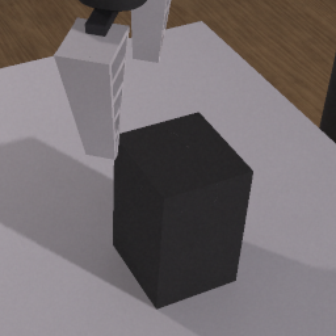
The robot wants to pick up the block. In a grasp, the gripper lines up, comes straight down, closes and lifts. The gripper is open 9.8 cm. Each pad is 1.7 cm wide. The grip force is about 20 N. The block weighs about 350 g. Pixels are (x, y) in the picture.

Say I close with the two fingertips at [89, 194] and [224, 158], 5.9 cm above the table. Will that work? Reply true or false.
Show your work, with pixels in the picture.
Way in: clear.
The fingers overlap it by 3.6 cm from their tips.
Width at the pads: 6.1 cm
Once gripped, the pads press on it head-on.
Weight: about 350 g
Center of mass: [177, 210], 2.7 cm horizontally from the middle of where it's gripped
The pads can hold that.
Answer: true
